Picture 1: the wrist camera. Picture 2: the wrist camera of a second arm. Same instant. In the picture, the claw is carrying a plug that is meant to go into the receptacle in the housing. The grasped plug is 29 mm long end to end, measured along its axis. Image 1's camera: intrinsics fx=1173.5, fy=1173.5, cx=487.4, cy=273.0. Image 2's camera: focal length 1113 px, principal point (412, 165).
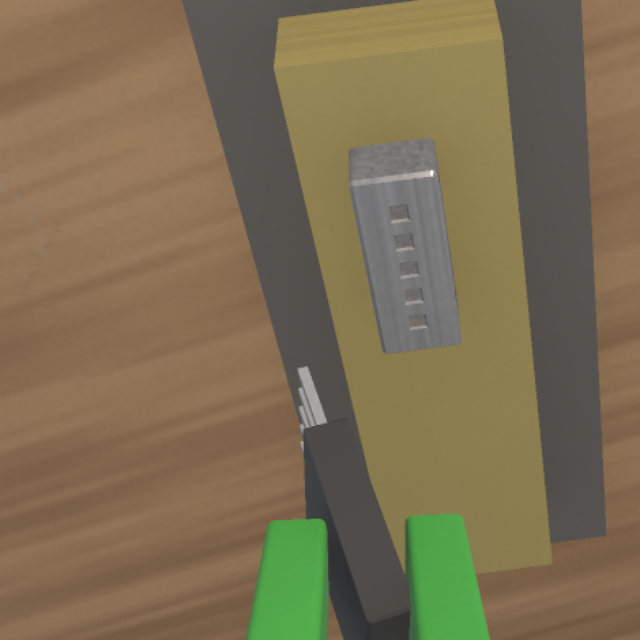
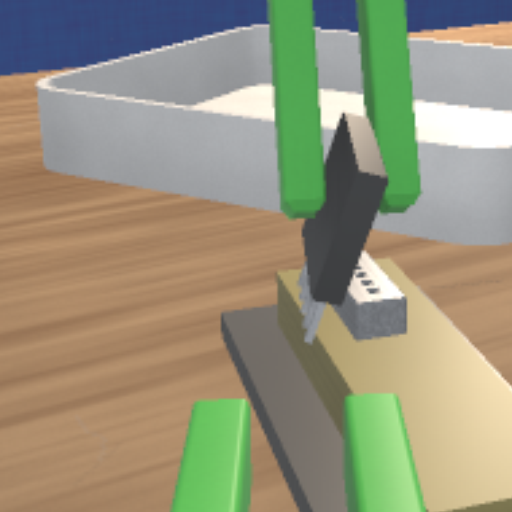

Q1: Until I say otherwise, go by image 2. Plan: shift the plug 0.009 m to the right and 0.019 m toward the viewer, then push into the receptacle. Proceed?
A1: Not yet. That move goes the wrong way. Swing the plug's tail end 18° to the left and 10° away from the viewer, pivoting on its leading end. Turn it 8° anticlockwise, as seen from its tail end. Shift the plug 0.009 m to the right and 0.019 m away from the viewer. Then slide it straight in.
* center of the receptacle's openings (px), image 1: (408, 270)
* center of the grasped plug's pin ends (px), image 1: (303, 408)
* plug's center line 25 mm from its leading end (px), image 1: (374, 617)
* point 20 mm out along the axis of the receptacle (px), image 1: (417, 410)
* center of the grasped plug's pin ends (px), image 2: (304, 312)
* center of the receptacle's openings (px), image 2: (361, 274)
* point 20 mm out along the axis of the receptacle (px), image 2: (360, 159)
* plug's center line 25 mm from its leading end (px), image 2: (355, 168)
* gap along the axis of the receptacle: 0.002 m
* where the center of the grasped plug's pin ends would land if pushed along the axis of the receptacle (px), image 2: (304, 323)
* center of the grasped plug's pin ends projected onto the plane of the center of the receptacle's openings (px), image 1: (304, 396)

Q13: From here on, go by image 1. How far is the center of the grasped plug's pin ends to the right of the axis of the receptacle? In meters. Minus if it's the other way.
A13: -0.011
